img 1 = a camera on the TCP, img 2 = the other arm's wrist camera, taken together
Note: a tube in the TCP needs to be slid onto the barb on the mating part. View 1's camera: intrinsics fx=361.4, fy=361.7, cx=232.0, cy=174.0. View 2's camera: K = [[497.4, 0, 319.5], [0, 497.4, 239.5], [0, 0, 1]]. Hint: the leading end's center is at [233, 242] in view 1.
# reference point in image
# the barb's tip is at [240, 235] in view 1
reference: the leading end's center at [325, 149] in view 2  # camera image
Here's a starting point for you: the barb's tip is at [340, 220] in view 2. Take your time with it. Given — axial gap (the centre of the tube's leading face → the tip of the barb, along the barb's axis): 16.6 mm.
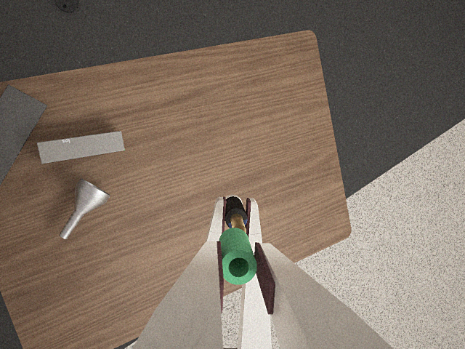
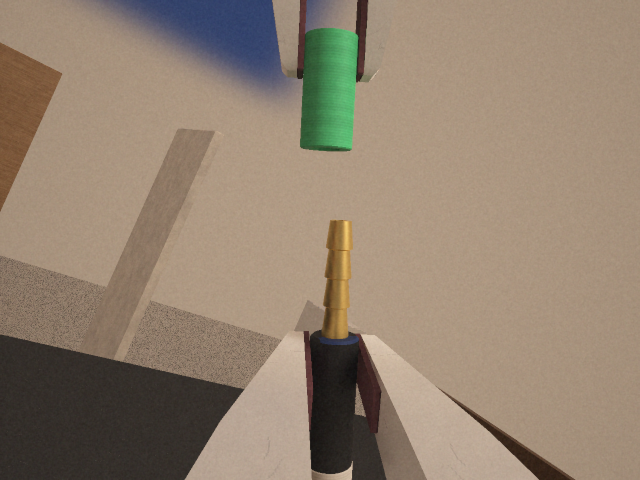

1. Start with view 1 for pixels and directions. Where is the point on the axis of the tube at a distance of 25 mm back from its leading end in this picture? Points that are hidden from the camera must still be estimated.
[238, 266]
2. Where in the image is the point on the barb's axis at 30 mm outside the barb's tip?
[247, 260]
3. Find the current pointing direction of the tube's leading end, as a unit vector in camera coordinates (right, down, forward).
[-0.06, -0.14, 0.99]
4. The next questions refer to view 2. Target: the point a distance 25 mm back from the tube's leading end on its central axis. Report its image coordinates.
[331, 40]
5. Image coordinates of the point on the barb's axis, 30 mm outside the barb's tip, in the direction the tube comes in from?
[348, 90]
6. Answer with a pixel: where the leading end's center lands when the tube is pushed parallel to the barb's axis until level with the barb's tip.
[322, 219]
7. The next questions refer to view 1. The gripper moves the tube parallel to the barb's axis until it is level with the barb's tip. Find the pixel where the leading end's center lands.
[231, 230]
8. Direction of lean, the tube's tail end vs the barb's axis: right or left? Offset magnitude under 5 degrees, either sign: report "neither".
neither
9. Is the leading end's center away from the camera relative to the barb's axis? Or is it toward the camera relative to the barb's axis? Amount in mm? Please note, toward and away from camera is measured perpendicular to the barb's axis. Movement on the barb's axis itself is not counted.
Toward, 3.5 mm
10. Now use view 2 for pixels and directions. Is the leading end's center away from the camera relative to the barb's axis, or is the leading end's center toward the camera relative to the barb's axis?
Away
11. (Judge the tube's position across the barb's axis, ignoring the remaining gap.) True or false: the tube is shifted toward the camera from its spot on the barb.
False
